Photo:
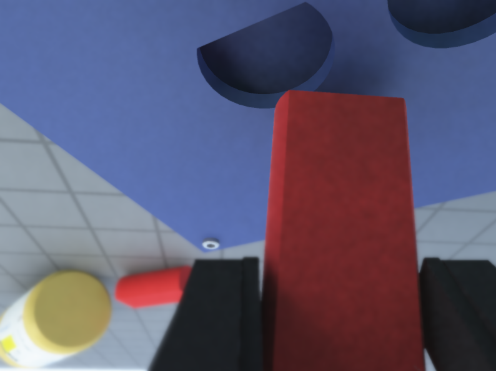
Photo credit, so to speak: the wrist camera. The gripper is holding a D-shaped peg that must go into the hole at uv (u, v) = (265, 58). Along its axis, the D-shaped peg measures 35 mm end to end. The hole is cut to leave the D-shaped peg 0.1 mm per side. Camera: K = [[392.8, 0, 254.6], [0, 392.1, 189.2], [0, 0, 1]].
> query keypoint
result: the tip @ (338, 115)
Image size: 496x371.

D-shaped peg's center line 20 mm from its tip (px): (338, 256)
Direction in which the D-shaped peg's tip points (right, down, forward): [0.08, -0.92, 0.38]
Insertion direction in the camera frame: [0.00, -0.83, 0.56]
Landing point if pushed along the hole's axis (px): (334, 95)

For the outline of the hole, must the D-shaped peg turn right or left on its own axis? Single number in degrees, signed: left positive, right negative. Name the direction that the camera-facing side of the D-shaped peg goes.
26

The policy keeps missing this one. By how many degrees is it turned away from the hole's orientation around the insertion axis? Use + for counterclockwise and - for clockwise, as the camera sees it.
-26°

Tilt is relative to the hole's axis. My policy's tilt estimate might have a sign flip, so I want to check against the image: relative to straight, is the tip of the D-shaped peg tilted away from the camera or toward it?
The tip is tilted toward the camera.

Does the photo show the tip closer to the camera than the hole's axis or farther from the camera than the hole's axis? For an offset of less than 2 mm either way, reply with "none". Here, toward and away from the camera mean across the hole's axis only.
Farther

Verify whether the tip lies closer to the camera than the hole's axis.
No

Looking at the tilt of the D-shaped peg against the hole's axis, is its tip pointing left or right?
Right
